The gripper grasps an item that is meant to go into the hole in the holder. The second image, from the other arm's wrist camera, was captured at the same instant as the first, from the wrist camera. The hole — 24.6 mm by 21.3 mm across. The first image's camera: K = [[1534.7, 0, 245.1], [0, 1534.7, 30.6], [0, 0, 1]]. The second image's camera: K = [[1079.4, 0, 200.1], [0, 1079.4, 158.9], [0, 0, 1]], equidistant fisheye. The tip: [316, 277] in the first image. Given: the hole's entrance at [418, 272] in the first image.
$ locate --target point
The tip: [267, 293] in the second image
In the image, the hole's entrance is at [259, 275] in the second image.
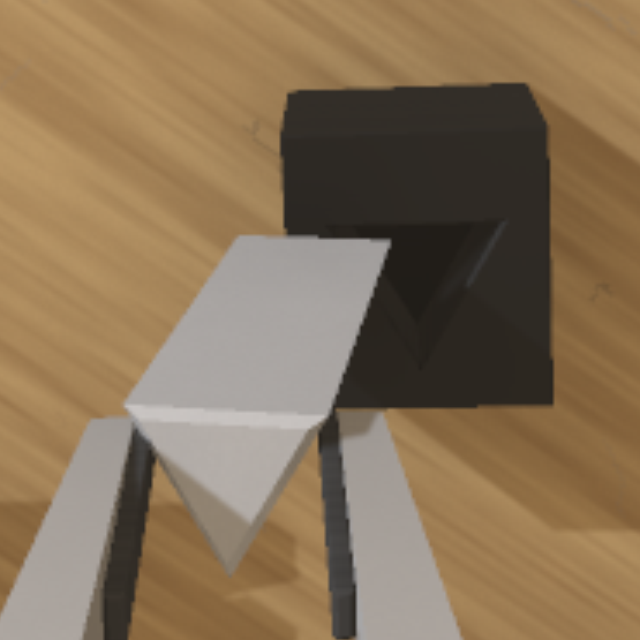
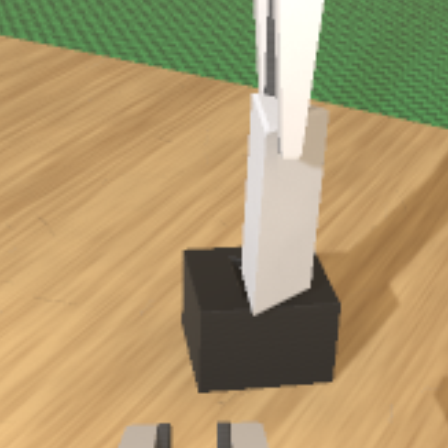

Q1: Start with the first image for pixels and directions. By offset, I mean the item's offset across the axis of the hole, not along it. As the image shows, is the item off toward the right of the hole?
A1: No
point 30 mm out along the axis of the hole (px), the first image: [427, 350]
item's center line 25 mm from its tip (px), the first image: [286, 340]
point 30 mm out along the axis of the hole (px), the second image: [264, 189]
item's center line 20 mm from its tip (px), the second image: [272, 239]
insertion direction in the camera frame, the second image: [-0.02, 0.91, 0.41]
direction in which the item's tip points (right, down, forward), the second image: [-0.03, 0.85, 0.53]
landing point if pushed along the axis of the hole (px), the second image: [267, 300]
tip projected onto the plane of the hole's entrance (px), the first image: [316, 272]
